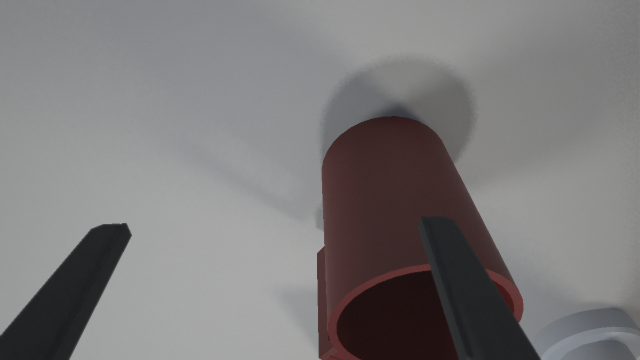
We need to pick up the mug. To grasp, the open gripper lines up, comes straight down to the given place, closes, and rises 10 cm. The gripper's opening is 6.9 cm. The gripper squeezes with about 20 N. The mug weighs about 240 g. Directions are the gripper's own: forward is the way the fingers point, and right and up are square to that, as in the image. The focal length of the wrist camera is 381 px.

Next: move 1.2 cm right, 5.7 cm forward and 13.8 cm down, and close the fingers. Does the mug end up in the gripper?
No.

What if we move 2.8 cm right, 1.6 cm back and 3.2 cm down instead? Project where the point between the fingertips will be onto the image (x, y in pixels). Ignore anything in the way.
[389, 355]

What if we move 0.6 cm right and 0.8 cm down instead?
[299, 246]
